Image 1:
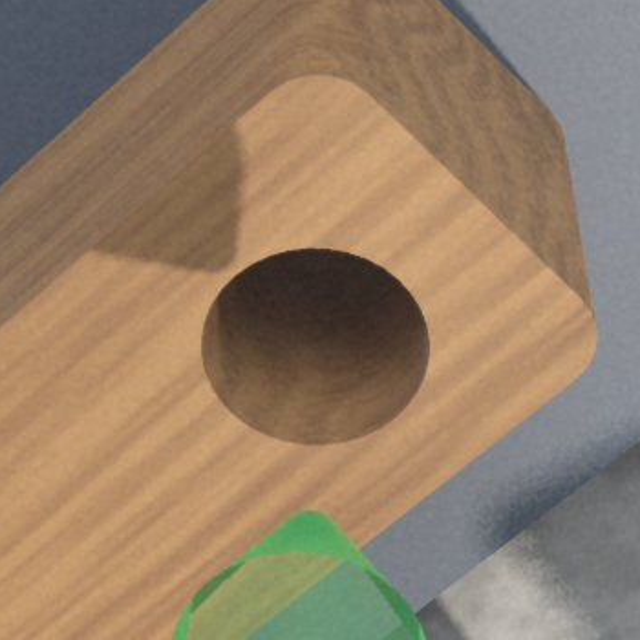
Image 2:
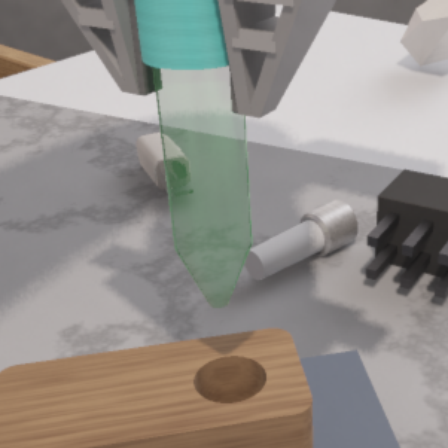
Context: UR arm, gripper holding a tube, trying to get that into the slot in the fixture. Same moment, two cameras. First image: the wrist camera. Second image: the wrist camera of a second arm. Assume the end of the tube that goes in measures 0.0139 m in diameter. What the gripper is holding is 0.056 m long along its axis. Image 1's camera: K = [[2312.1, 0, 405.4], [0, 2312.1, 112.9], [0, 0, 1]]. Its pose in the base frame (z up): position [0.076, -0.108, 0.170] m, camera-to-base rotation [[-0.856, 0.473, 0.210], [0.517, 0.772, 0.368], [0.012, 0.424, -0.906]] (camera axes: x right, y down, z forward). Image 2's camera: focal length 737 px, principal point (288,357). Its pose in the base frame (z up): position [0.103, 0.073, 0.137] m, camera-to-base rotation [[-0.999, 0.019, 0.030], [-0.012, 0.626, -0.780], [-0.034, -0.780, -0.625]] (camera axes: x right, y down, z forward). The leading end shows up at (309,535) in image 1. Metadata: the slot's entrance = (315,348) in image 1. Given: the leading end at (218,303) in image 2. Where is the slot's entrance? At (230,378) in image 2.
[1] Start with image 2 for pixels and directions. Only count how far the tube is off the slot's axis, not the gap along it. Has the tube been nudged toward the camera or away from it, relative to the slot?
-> Toward it

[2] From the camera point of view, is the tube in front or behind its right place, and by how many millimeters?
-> In front, 0.9 mm

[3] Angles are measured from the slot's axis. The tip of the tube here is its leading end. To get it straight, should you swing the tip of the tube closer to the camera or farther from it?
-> farther

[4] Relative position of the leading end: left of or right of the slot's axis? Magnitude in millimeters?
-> left, 0.6 mm

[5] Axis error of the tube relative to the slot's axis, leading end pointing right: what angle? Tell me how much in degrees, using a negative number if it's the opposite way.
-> -1.2
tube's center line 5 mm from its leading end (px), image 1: (305,584)
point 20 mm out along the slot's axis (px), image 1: (307,526)
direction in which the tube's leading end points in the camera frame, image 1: [0.01, -0.37, 0.93]
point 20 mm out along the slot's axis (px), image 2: (221,298)
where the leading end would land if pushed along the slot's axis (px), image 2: (227,381)
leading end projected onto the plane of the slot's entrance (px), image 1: (317,362)
